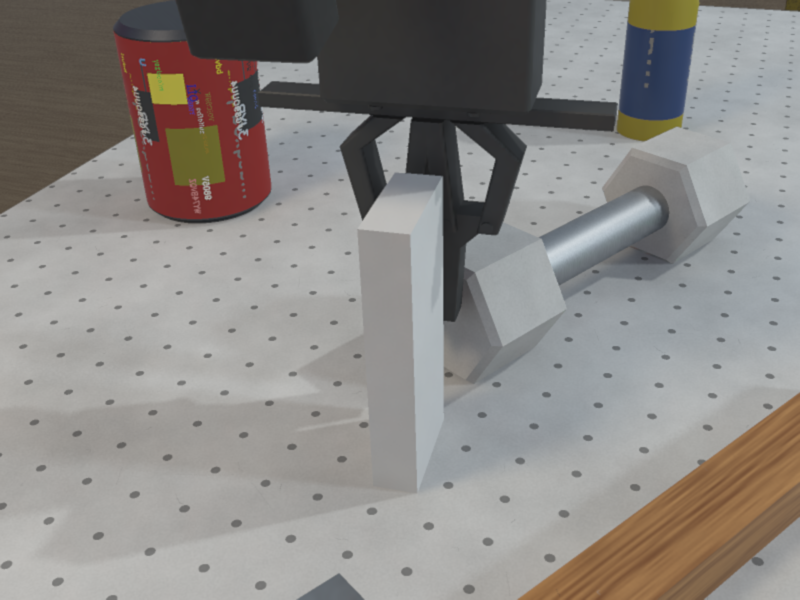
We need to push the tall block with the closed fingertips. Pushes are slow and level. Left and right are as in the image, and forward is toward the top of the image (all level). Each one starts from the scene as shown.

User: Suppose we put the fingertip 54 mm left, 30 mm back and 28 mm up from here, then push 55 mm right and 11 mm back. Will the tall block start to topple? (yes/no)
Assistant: yes

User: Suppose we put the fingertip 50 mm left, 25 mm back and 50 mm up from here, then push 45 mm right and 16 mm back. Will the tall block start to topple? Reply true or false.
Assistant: true
